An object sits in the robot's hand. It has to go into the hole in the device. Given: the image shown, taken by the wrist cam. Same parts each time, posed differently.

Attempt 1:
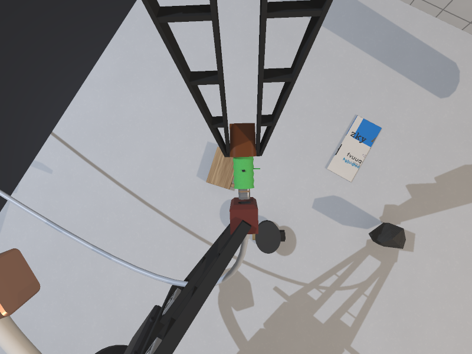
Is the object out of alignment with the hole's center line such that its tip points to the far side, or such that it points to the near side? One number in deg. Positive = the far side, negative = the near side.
0
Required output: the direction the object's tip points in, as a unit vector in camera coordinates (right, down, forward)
[0.03, 0.99, 0.17]

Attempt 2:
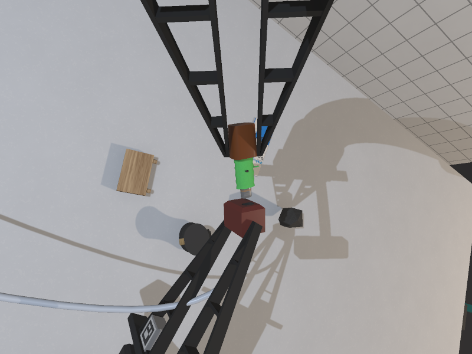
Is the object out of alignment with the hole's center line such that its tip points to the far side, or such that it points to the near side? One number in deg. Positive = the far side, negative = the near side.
8
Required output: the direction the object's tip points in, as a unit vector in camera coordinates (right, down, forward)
[0.07, 0.94, 0.32]

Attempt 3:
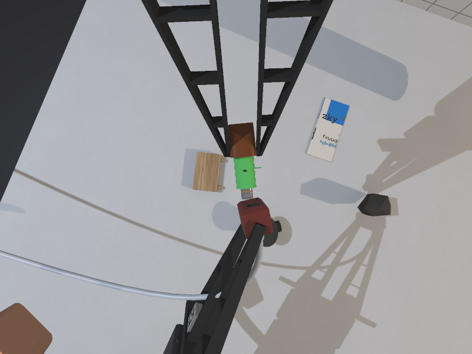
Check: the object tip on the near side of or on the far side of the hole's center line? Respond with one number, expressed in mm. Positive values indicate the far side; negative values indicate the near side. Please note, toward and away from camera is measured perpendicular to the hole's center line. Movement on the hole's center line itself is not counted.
0.1
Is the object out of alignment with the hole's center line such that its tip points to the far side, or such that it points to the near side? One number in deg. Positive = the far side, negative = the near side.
-1
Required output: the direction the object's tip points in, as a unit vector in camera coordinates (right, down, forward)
[0.09, 0.98, 0.18]

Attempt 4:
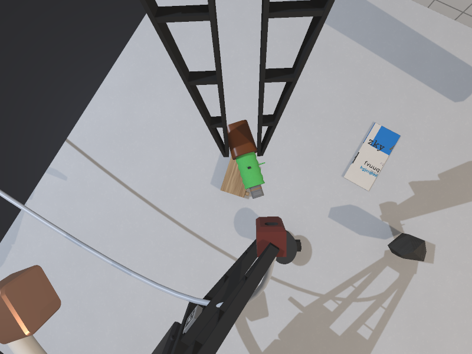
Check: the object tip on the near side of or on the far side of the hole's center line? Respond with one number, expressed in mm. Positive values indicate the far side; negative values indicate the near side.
-0.8
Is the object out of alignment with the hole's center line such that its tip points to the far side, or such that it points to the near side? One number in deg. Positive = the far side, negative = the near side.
-14
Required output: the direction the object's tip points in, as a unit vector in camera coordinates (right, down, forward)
[0.30, 0.95, -0.10]

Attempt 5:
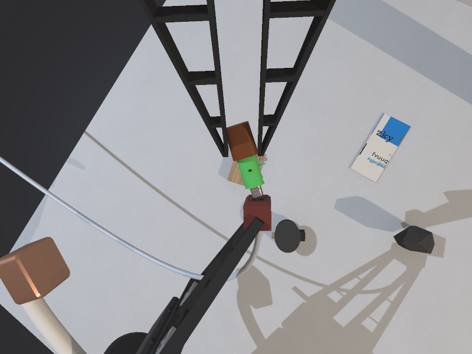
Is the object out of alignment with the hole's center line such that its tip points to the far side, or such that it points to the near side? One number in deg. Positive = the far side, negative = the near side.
7
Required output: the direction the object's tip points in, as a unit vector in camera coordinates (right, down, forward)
[0.30, 0.92, 0.26]

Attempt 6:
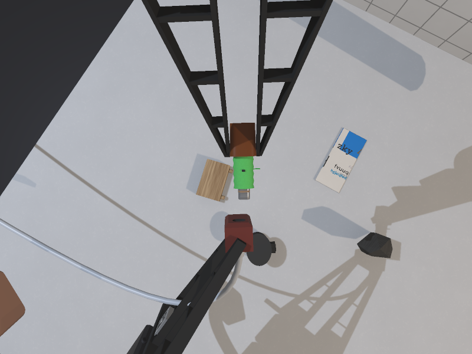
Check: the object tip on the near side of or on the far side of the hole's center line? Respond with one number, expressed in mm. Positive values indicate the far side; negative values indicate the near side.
0.0
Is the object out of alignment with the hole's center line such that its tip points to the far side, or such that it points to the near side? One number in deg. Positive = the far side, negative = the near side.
0
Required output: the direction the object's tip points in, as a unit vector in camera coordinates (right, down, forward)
[0.03, 0.99, 0.14]

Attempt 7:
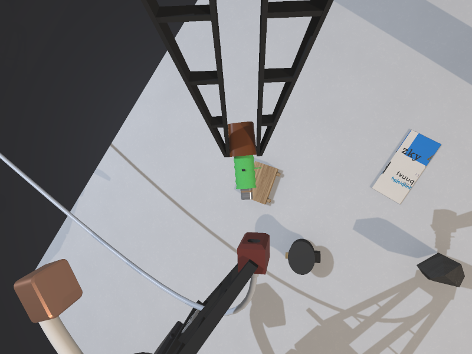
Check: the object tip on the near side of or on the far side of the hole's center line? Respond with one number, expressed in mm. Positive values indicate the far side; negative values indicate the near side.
2.1
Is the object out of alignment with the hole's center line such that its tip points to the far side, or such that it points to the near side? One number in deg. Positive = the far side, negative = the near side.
-5
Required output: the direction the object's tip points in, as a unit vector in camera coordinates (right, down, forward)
[0.09, 0.99, 0.08]

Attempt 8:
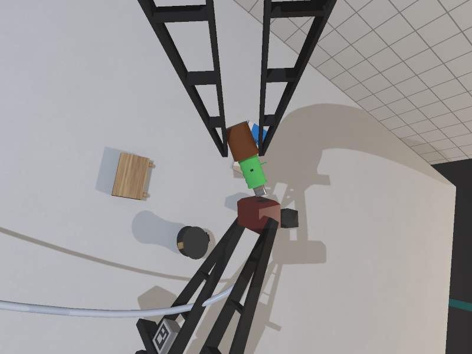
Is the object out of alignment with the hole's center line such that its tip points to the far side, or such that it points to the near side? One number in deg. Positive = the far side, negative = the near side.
8
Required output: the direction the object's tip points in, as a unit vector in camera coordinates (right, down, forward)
[0.36, 0.90, 0.27]
